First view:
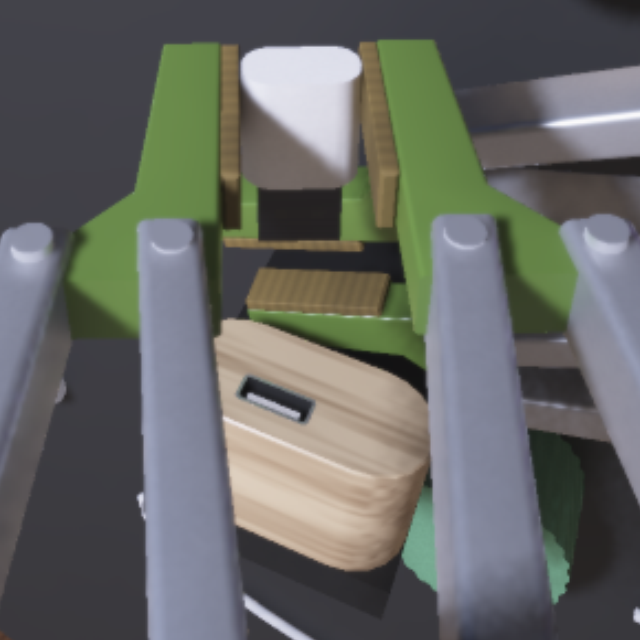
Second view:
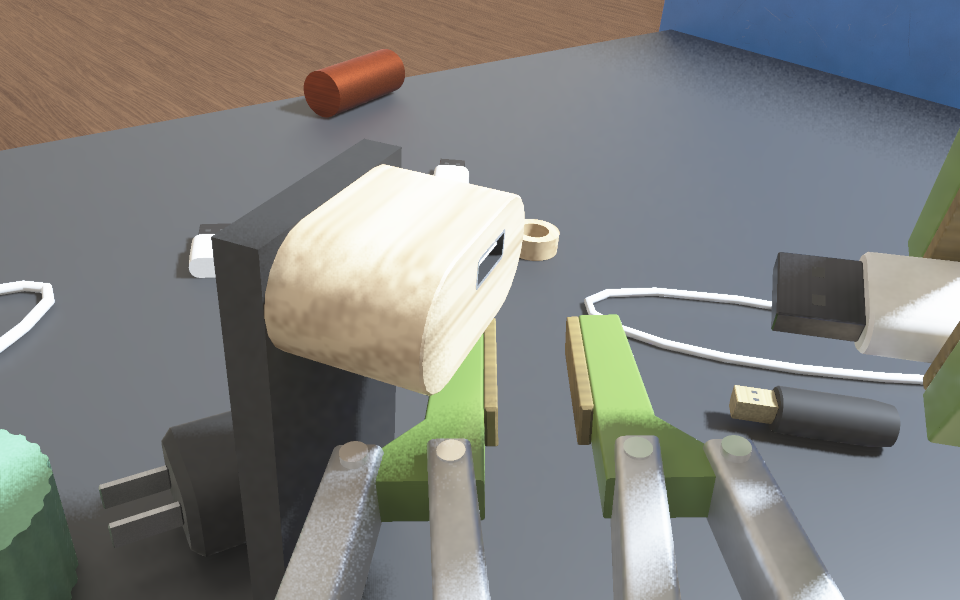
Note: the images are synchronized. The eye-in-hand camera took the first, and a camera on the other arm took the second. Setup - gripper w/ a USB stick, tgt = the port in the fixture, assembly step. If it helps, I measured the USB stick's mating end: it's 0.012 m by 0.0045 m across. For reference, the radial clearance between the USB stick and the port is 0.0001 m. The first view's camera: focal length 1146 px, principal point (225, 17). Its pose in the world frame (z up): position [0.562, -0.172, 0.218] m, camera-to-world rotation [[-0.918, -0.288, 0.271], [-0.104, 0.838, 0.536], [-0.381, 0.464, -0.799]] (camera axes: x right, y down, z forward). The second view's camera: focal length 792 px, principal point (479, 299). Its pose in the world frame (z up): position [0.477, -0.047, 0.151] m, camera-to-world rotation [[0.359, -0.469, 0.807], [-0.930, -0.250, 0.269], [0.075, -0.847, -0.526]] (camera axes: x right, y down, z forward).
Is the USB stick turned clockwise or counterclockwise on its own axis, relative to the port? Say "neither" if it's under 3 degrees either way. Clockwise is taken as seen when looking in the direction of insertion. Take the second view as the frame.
counterclockwise

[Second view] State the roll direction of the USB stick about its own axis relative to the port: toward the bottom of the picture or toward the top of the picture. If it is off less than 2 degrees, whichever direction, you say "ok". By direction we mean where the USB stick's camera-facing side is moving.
down

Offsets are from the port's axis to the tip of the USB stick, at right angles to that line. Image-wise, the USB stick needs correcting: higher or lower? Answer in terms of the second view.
Lower

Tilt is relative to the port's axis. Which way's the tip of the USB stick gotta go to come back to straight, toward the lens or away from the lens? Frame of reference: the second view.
Away

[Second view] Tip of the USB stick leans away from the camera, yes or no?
No

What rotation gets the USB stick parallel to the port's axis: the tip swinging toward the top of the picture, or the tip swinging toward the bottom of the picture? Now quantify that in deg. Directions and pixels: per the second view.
6.8 degrees up

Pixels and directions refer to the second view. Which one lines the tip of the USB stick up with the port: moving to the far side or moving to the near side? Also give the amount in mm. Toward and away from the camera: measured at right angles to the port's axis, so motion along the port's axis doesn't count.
3.1 mm to the far side

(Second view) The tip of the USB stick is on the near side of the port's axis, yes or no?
yes
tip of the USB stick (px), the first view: (298, 231)
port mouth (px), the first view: (275, 399)
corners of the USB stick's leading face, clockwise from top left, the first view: (257, 221), (338, 219), (340, 241), (258, 242)
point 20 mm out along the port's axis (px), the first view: (291, 318)
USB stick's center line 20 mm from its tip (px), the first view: (300, 126)
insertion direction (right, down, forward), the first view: [-0.10, 0.84, 0.54]
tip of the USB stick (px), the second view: (774, 290)
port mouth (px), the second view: (490, 258)
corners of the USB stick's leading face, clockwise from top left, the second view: (778, 250), (776, 313), (770, 331), (772, 269)
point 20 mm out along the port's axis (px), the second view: (606, 287)
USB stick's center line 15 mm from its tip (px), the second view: (882, 303)
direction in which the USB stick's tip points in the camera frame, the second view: [-0.97, -0.13, 0.22]
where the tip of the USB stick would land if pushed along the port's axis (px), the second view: (494, 223)
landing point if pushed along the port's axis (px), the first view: (261, 427)

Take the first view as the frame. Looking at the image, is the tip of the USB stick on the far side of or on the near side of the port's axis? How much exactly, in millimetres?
6.4 mm to the near side

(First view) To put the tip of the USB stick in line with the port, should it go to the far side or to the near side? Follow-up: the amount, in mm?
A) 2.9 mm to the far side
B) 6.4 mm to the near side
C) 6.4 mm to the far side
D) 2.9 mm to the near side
C
